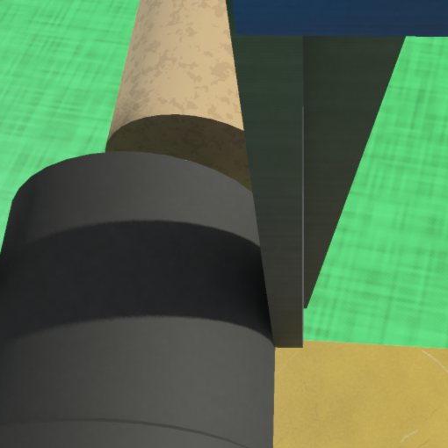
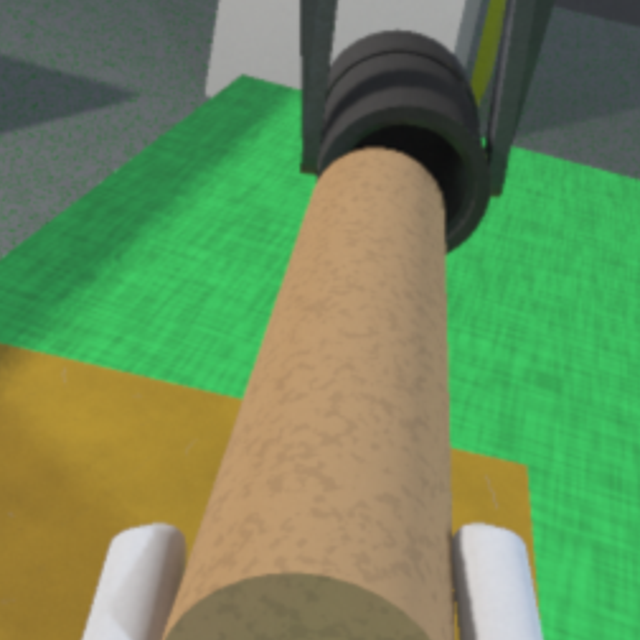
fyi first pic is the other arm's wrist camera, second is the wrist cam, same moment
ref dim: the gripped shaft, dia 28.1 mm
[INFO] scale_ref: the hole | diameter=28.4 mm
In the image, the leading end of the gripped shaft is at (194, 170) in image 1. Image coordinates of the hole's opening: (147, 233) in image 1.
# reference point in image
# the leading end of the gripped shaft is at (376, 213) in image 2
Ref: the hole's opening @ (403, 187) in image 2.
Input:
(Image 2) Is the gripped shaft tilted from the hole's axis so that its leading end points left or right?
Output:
Right
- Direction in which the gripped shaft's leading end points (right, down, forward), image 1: [-0.07, 0.88, -0.47]
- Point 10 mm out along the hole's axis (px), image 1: (153, 179)
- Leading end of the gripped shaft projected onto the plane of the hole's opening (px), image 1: (188, 236)
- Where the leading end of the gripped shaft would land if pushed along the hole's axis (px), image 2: (376, 187)
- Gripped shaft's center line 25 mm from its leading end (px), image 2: (369, 264)
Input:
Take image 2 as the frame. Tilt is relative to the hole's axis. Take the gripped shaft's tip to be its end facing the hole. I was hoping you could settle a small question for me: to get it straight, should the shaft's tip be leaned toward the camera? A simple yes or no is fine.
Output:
Yes
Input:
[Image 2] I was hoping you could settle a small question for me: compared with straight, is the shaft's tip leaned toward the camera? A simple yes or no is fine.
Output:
No
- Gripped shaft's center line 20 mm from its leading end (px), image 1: (211, 72)
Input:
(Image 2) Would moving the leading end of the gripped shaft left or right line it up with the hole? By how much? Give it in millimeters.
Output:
6.2 mm right
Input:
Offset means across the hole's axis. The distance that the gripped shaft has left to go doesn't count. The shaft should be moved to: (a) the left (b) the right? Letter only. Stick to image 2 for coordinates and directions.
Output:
b
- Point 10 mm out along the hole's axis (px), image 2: (405, 207)
